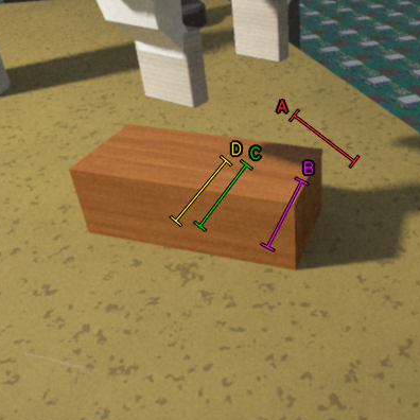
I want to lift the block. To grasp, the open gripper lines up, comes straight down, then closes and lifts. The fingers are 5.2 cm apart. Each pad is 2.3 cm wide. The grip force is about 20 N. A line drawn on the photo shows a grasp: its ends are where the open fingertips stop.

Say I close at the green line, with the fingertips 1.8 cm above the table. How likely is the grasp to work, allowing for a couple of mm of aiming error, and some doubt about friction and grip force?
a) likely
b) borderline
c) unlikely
a
